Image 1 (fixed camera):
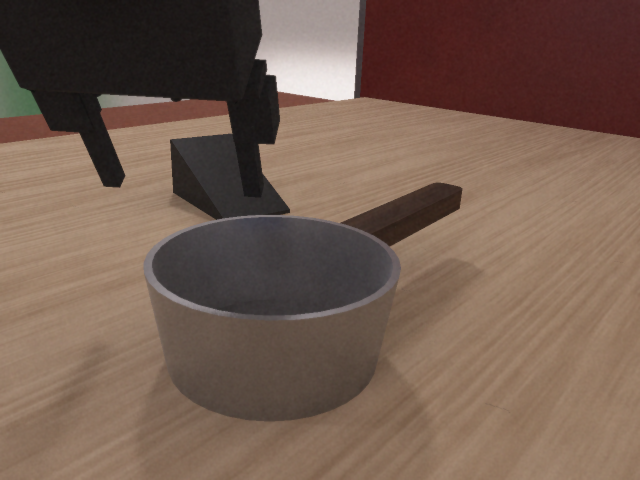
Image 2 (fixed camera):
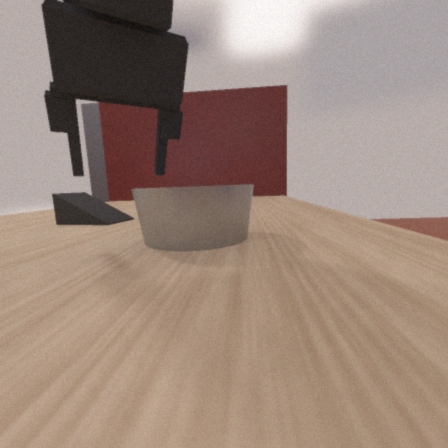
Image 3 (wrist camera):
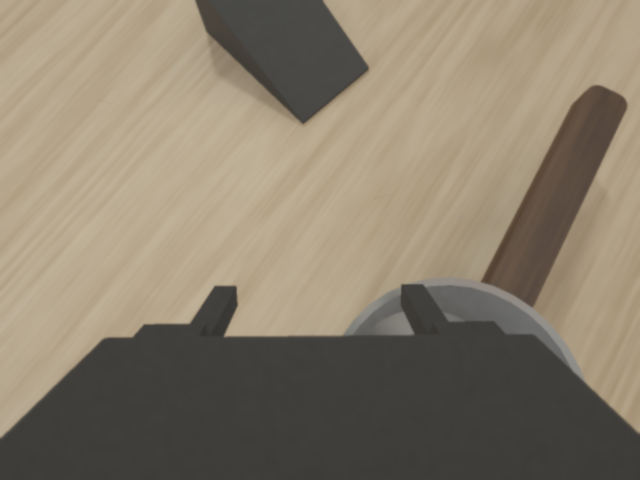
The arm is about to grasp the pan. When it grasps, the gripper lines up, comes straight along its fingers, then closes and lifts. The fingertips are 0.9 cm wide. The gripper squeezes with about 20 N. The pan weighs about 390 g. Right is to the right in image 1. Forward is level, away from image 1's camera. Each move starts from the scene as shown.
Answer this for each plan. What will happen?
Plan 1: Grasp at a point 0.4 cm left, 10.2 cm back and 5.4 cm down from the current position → A finger hits the pan on the way in.
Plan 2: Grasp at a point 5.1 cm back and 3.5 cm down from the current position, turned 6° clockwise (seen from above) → It swings in the fingers, since they grip too far from its center of mass.
